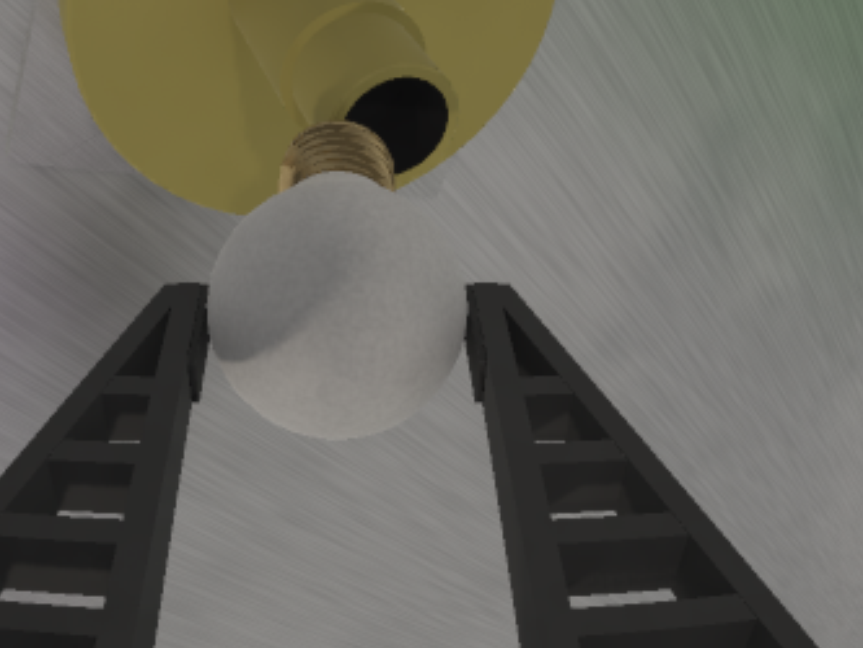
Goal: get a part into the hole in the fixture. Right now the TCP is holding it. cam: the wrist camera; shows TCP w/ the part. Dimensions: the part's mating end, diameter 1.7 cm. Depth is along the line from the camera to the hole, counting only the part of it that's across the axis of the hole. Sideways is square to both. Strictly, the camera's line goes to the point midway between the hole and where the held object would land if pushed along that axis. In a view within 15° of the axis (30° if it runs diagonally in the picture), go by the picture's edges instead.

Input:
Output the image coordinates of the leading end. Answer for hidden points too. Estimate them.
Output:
[337, 167]

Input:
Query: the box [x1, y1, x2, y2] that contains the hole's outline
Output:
[340, 76, 448, 176]

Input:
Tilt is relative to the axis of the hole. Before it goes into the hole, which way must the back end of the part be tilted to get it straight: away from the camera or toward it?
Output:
The back end must be tilted 16° away from the camera.

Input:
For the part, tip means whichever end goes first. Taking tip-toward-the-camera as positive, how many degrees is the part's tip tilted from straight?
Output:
-16 degrees

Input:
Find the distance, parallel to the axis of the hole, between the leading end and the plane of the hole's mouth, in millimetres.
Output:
2.8 mm

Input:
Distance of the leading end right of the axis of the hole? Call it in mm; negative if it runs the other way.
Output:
-10.6

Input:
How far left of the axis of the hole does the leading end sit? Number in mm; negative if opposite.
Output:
10.6

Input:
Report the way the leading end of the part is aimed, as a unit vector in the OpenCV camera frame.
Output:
[0.00, -0.45, 0.89]

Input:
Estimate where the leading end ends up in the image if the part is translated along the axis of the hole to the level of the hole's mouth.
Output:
[330, 157]

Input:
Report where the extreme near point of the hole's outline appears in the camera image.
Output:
[370, 88]

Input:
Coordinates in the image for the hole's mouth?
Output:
[395, 128]

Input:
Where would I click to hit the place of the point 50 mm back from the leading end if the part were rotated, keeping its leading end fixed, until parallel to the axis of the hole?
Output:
[479, 402]

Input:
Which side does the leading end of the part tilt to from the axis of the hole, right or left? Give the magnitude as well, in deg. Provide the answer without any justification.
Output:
Right, 13 degrees

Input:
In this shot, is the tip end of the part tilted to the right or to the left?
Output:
It's tilted to the right.
